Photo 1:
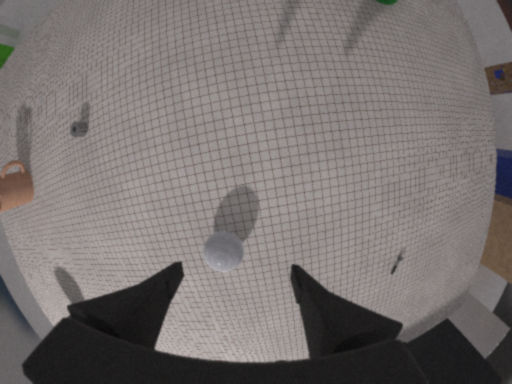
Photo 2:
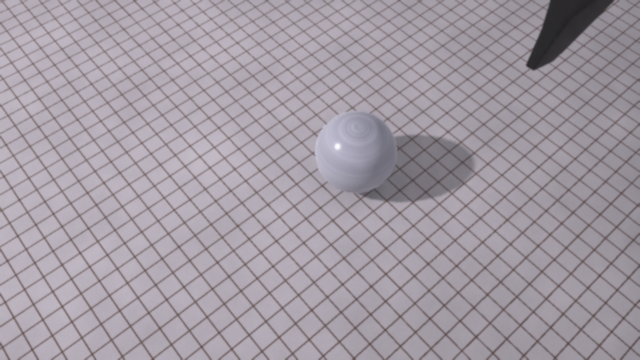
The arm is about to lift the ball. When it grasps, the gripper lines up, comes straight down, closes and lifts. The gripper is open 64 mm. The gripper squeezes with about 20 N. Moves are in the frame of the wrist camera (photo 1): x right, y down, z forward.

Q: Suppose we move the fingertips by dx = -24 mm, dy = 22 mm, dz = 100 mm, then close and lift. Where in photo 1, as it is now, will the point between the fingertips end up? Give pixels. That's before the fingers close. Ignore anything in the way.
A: [223, 254]

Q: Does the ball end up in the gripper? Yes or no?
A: Yes
